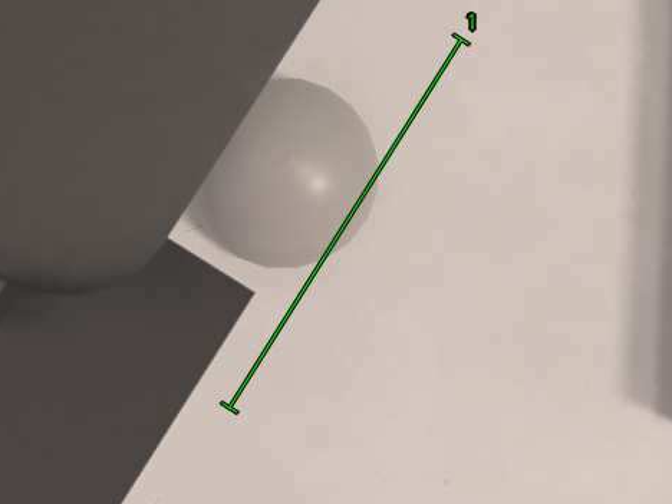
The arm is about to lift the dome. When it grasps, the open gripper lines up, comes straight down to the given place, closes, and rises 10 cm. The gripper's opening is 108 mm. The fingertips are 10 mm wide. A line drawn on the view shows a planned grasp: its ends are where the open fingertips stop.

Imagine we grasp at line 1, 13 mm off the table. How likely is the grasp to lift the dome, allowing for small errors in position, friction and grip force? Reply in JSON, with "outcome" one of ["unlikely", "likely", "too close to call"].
{"outcome": "unlikely"}
